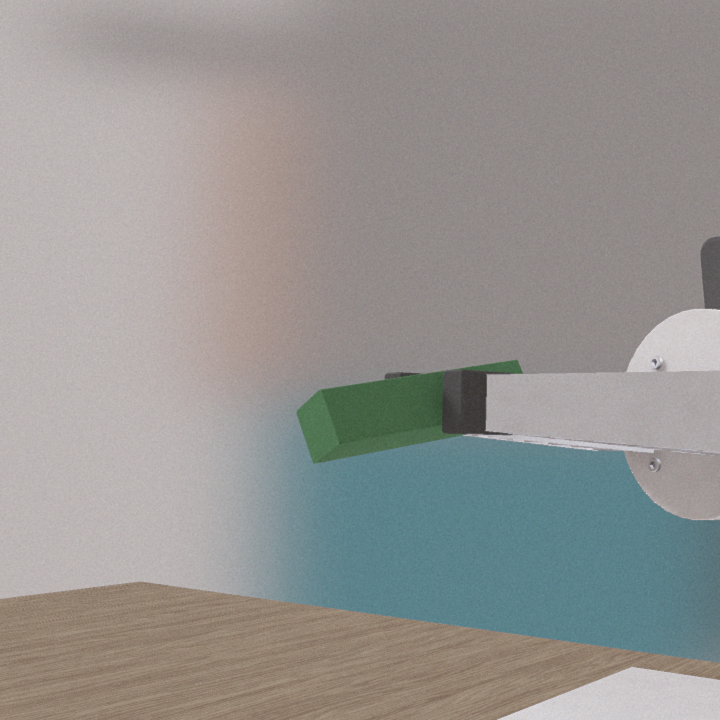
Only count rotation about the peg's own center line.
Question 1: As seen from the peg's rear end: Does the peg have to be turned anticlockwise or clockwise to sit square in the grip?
Anticlockwise
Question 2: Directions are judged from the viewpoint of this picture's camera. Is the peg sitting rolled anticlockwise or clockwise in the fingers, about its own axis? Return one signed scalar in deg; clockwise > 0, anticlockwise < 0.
-23
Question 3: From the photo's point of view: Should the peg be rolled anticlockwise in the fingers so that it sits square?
No
